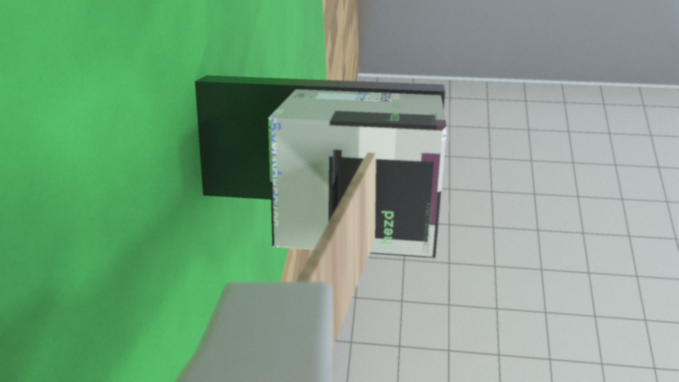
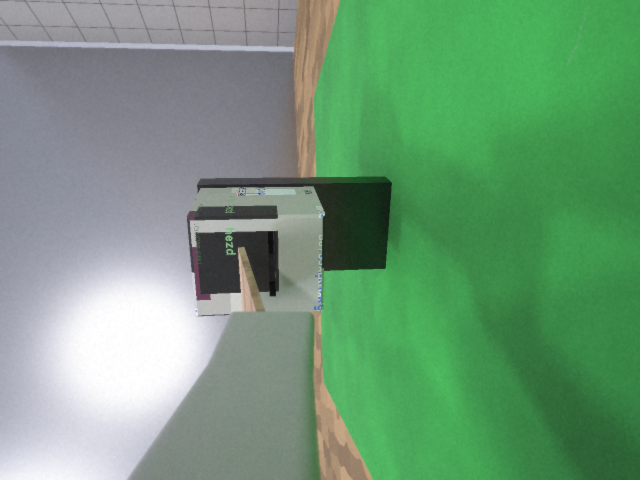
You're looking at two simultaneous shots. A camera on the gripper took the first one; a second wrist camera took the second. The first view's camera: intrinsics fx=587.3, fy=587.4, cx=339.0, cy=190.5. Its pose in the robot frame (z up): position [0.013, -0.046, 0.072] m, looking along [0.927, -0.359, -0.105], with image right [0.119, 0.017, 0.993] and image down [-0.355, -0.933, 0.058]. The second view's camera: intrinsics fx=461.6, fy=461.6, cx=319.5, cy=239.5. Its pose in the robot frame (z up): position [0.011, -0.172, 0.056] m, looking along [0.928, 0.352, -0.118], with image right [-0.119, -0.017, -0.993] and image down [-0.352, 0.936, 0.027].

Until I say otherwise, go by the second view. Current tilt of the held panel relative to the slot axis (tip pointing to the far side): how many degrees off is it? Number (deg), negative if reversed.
5.3
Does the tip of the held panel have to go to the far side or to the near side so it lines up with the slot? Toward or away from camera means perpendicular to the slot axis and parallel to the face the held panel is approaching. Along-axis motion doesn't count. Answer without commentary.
near side
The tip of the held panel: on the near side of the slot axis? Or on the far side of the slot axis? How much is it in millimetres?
far side, 3 mm
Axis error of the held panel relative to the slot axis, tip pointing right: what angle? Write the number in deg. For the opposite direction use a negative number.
-7.0
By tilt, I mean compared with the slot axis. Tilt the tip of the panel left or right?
Right
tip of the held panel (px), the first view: (371, 197)
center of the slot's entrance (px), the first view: (336, 193)
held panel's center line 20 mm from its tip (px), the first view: (354, 234)
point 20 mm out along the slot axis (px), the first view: (326, 223)
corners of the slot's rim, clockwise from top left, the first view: (332, 149), (342, 149), (340, 235), (331, 235)
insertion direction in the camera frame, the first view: [0.12, -0.35, 0.93]
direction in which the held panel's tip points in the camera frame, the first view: [0.24, -0.42, 0.87]
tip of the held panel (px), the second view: (243, 282)
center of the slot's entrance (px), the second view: (272, 264)
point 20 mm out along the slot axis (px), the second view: (273, 289)
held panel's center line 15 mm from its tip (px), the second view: (247, 299)
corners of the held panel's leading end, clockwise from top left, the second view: (237, 247), (244, 246), (248, 315), (242, 316)
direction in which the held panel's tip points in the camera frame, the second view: [-0.24, -0.26, 0.93]
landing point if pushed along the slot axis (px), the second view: (244, 272)
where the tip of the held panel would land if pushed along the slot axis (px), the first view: (373, 186)
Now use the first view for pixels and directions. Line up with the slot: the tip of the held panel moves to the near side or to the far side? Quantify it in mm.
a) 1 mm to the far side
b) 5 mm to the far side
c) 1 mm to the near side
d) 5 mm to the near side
b
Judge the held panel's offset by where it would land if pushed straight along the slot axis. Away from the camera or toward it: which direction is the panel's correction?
Away from the camera.
